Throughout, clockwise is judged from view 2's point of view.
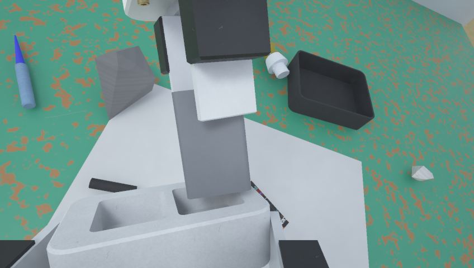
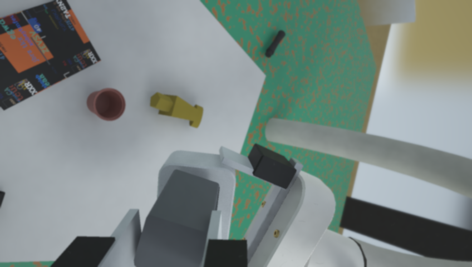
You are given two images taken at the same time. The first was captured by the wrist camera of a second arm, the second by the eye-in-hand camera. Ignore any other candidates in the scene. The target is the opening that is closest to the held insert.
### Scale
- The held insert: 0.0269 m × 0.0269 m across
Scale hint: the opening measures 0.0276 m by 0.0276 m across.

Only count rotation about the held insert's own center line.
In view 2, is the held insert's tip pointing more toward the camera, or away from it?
Away
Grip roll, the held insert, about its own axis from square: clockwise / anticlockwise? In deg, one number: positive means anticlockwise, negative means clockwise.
-19
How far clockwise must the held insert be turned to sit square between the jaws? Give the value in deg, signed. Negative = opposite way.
-19
